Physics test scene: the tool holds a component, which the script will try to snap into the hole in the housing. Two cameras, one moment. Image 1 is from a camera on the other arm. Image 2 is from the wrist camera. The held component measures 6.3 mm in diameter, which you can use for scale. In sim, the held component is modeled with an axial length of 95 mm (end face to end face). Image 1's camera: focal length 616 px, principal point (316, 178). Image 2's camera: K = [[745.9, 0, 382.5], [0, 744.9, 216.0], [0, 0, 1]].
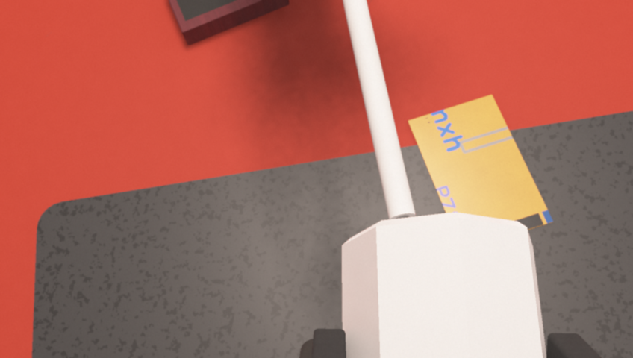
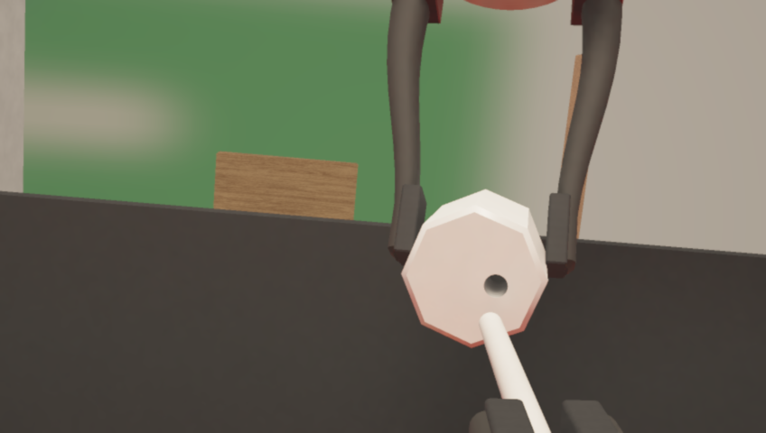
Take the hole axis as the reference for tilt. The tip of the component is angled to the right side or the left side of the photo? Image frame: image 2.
It is angled to the left side.
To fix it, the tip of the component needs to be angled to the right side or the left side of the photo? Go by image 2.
It needs to be angled to the right side.
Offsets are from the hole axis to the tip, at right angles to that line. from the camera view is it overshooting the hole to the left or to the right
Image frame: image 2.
to the left
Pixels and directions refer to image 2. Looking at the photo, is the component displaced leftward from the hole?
Yes
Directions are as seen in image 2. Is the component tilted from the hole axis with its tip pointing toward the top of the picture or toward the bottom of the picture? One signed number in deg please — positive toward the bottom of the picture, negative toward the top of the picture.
-1
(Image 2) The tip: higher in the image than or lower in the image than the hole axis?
Lower
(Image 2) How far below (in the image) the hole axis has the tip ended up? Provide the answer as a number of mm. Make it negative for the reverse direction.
9
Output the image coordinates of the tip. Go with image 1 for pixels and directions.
(402, 217)
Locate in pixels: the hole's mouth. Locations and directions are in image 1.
(405, 241)
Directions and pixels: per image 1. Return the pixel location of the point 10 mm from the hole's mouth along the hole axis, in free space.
(403, 198)
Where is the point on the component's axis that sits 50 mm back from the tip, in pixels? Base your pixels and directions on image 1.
(363, 41)
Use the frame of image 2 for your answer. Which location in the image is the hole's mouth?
(495, 286)
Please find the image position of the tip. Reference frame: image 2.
(490, 323)
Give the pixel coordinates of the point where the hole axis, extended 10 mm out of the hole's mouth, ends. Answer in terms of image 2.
(493, 294)
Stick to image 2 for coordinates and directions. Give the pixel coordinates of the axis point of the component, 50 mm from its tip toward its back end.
(516, 393)
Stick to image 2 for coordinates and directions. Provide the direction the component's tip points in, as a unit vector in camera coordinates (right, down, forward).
[0.03, -0.14, 0.99]
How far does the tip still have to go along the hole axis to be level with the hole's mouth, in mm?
8 mm
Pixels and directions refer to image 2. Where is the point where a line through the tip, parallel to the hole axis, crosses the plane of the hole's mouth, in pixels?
(492, 316)
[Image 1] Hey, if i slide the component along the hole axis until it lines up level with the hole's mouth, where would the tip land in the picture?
(403, 251)
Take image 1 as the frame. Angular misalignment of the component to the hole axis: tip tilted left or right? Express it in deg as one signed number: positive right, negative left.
9
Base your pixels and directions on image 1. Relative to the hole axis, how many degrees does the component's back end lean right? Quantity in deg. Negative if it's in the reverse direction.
-9
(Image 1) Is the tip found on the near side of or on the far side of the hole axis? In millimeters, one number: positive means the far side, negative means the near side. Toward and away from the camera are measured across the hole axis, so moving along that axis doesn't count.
9
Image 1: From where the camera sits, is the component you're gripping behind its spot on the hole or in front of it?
Behind
